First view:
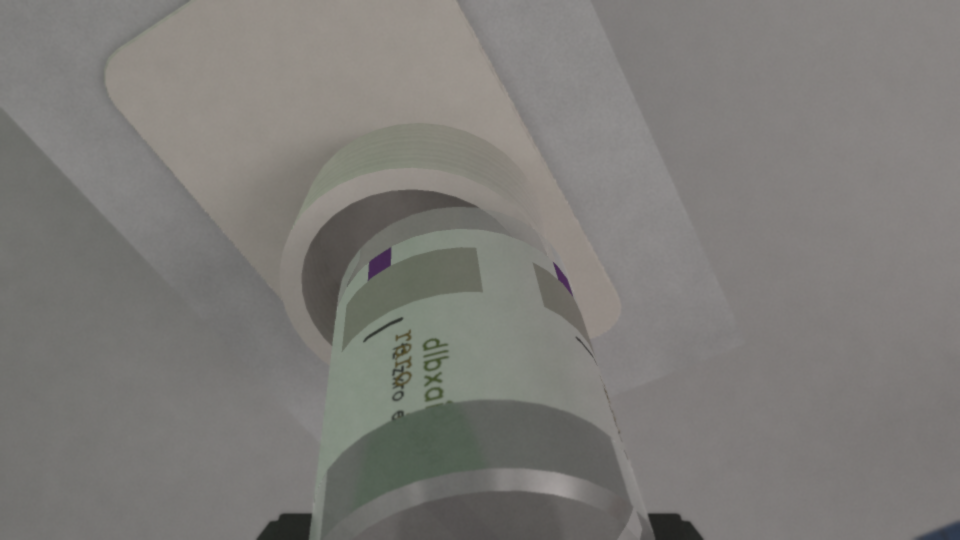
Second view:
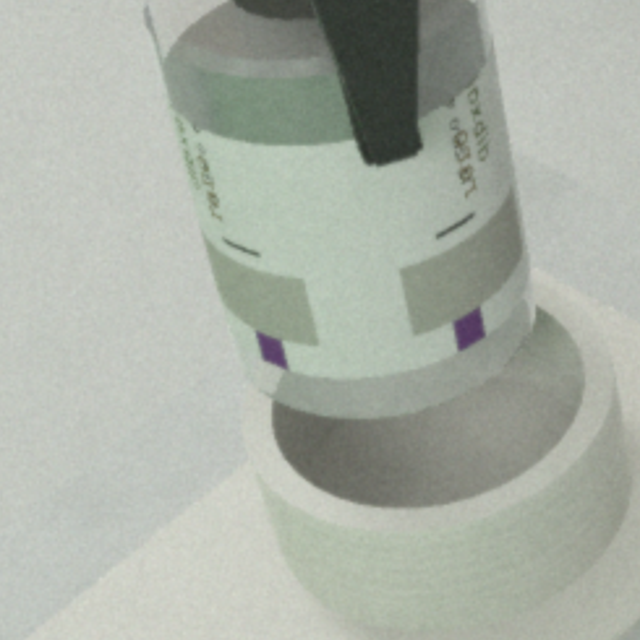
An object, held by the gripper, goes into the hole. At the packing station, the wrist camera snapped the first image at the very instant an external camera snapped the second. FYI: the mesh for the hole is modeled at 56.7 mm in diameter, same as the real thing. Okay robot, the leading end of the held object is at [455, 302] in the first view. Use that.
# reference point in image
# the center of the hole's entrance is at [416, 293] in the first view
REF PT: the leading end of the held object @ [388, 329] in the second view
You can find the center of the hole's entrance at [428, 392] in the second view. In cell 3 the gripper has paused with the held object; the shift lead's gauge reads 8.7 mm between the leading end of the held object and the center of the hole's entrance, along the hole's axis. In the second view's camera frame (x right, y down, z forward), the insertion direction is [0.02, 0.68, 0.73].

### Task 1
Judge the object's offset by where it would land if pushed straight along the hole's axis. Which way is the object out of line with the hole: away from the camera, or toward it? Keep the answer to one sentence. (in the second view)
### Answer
It is out of line away from the camera.
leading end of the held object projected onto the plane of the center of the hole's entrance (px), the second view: [397, 363]
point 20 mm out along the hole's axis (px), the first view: [410, 343]

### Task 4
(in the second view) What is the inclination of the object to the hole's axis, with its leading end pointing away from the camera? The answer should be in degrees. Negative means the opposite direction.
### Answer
-5

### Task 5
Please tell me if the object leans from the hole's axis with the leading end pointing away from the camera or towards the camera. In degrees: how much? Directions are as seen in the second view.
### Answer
5° towards
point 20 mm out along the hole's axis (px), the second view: [408, 313]

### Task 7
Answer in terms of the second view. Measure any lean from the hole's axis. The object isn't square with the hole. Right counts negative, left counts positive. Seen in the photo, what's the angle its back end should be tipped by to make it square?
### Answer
2°

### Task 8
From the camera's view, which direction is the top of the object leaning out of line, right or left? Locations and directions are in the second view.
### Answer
Right
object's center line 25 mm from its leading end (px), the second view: [363, 218]
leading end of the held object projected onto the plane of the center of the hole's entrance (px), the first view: [456, 282]
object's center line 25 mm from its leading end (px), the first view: [463, 376]

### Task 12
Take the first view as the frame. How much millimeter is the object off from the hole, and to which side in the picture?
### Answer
9 mm to the right

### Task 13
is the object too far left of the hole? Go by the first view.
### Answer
no
